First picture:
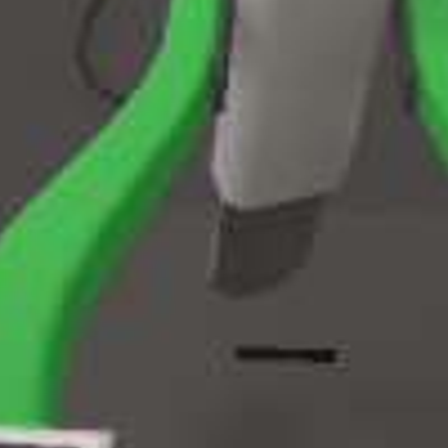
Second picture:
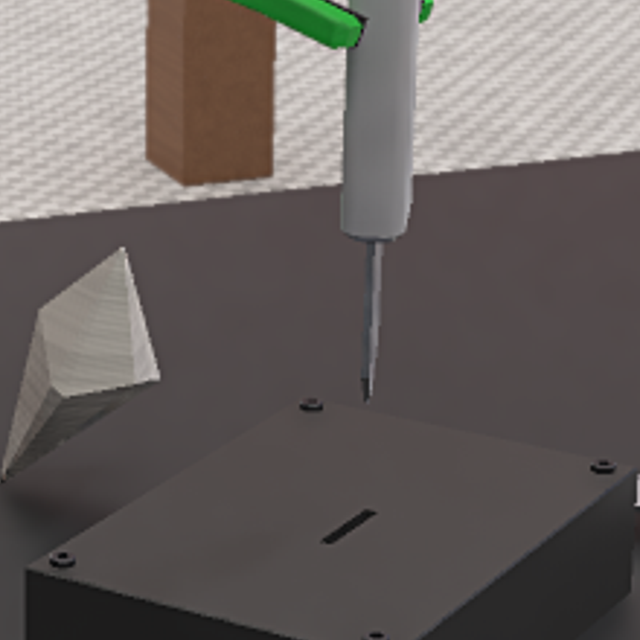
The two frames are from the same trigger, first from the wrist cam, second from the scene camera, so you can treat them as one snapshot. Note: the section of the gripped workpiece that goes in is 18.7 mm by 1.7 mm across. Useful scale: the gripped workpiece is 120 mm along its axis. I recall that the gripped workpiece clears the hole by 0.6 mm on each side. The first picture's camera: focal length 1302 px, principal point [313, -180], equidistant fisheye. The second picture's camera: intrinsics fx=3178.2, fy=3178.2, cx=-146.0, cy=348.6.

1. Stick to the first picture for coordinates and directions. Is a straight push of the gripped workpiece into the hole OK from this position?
Not yet. Swing the gripped workpiece's top 4.4° left and 3.1° to the near side, pivoting on its tip. Roll it 22.2° clockwise, as seen from its top. Shift the gripped workpiece 7 mm right. Then slide it straight in.

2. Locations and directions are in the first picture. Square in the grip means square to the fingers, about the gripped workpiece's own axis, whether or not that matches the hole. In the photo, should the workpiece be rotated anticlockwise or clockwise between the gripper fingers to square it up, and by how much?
It should be rotated 22.6° clockwise between the fingers.

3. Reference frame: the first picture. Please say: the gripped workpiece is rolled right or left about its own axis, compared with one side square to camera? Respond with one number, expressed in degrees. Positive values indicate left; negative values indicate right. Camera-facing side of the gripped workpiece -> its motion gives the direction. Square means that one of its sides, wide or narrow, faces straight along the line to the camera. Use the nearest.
-30.6
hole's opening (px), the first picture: [285, 354]
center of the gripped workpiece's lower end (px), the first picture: [253, 292]
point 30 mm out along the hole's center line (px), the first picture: [292, 283]
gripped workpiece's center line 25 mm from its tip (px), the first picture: [269, 216]
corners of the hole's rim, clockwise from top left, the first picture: [235, 346], [335, 349], [335, 362], [235, 359]
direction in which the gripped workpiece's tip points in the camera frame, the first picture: [-0.14, 0.78, 0.60]
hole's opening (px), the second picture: [348, 526]
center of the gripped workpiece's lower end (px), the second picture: [368, 394]
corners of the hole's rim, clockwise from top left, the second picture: [319, 541], [365, 509], [378, 512], [331, 544]
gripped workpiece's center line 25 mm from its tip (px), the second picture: [372, 280]
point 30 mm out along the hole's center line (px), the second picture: [353, 386]
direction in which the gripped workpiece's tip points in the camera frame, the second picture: [0.03, 0.91, 0.42]
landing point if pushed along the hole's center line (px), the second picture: [364, 515]
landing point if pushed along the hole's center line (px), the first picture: [250, 354]

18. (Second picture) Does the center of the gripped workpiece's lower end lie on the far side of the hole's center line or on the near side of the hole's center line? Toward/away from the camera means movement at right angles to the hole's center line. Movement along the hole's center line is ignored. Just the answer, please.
far side

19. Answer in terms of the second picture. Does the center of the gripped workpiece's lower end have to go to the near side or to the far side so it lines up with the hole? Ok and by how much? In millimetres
near side, 6 mm

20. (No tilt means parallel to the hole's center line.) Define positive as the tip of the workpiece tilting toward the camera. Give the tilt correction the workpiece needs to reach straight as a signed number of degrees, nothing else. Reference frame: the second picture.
5.3

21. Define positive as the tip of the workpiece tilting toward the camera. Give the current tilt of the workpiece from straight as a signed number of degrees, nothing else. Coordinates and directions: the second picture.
-5.3
